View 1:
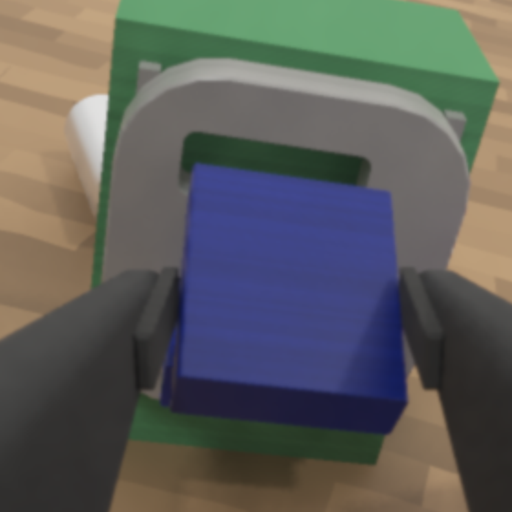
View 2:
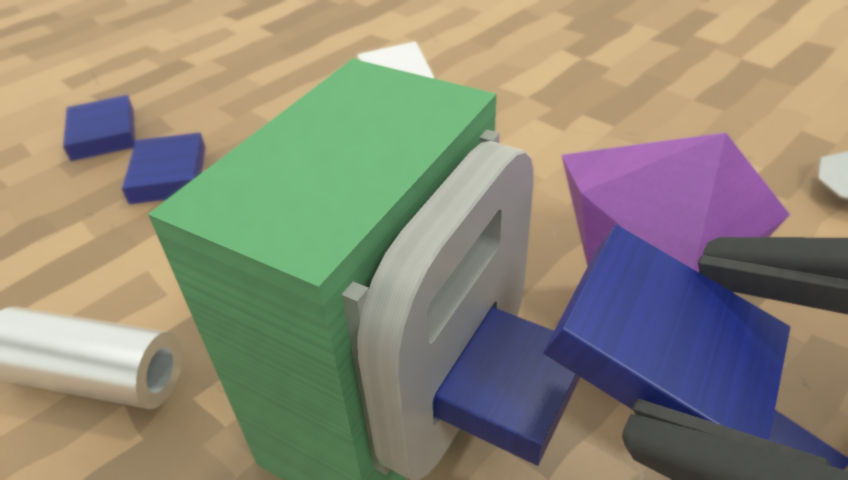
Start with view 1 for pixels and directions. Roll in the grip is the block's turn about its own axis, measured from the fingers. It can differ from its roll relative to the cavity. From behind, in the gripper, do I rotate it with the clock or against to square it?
against
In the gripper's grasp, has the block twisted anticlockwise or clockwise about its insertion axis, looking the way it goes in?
Clockwise
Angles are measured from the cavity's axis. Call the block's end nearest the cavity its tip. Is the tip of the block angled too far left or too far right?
Too far right
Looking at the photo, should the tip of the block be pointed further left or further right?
It should be pointed further left.
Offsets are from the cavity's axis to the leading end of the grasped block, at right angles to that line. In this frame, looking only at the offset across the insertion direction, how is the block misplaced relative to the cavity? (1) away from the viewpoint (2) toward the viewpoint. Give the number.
2
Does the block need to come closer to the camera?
No.
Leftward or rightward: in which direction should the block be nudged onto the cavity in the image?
Leftward
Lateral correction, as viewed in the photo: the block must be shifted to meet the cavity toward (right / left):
Left
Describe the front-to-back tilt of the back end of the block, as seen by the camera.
Leaning away from the camera
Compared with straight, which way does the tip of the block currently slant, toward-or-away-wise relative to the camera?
Toward the camera
